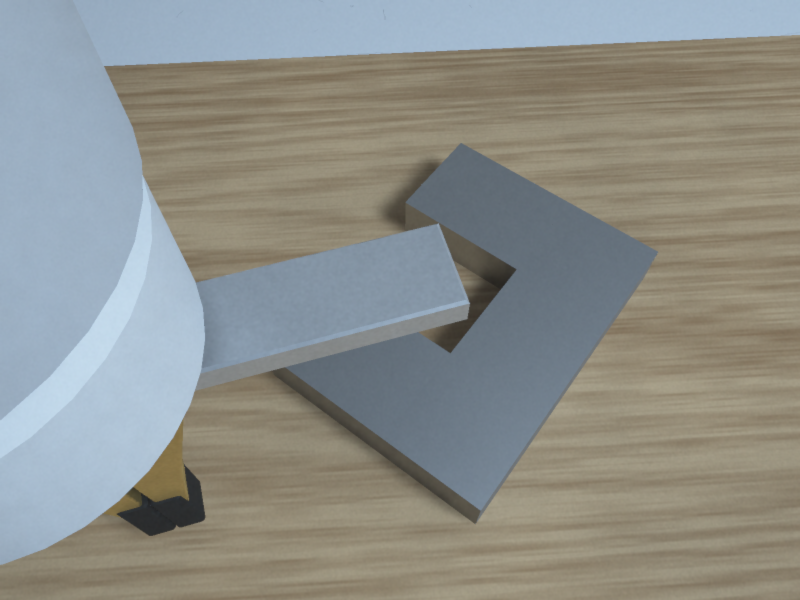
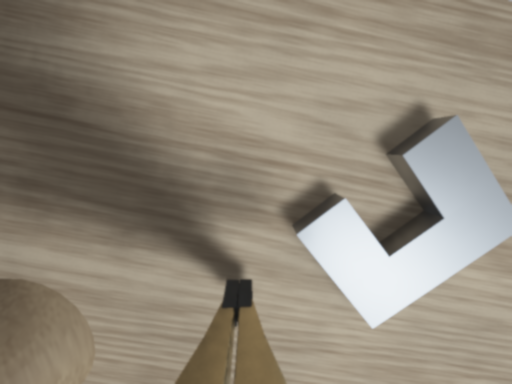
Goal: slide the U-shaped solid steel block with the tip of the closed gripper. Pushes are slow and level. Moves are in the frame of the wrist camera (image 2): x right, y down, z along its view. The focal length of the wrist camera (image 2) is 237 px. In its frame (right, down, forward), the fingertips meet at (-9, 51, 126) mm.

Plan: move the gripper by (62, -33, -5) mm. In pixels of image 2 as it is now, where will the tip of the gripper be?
(360, 226)

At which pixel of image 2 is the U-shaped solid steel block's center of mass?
(405, 231)

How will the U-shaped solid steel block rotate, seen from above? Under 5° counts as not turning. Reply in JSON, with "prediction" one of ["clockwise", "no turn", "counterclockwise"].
{"prediction": "clockwise"}
